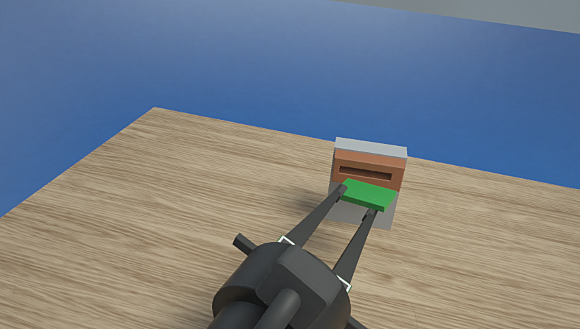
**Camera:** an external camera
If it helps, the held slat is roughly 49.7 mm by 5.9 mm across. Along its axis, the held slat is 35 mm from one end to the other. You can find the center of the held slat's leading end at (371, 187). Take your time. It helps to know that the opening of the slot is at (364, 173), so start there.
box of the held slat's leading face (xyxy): [347, 178, 396, 196]
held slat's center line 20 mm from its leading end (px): (364, 195)
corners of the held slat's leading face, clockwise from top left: (347, 178), (396, 191), (395, 196), (347, 183)
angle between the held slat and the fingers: 9 degrees
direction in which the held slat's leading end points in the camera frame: [0.49, -0.35, 0.80]
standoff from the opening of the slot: 19.9 mm
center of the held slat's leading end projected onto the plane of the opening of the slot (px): (371, 176)
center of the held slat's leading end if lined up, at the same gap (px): (364, 183)
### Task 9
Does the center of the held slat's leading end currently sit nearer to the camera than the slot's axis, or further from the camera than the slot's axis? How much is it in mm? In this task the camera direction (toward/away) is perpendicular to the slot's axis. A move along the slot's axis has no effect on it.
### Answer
3.1 mm further
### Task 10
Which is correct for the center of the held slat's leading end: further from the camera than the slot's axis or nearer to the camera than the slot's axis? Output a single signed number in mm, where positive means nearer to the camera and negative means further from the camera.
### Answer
-3.1
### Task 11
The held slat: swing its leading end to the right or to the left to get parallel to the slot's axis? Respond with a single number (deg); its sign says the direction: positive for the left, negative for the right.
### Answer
19
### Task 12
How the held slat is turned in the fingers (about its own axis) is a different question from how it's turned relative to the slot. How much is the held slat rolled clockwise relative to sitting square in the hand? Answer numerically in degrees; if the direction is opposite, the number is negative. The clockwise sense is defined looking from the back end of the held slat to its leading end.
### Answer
-25
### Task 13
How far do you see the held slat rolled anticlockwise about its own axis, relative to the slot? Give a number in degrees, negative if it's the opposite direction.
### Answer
4
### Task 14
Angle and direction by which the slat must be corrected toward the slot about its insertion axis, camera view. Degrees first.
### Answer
4° clockwise
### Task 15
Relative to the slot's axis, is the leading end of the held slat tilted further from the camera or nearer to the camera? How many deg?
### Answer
7 degrees further
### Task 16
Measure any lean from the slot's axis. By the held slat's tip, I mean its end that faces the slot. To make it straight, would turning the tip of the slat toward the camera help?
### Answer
Yes
